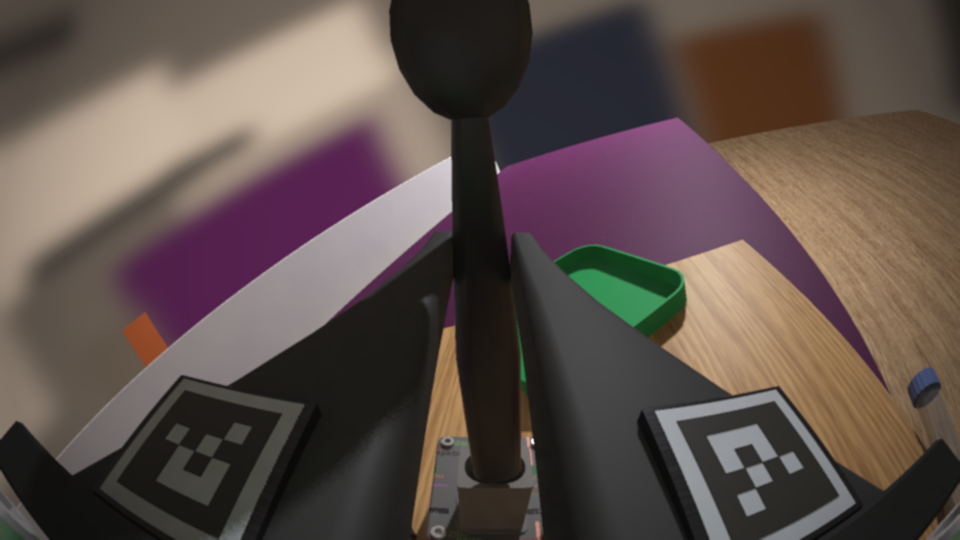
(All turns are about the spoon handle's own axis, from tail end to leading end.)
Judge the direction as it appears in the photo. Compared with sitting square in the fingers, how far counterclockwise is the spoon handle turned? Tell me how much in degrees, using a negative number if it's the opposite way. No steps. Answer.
9

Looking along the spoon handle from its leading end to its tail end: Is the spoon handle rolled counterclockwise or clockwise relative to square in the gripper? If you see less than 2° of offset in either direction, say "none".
Clockwise

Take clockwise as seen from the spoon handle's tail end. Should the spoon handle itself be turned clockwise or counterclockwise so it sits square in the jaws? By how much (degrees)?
9° clockwise
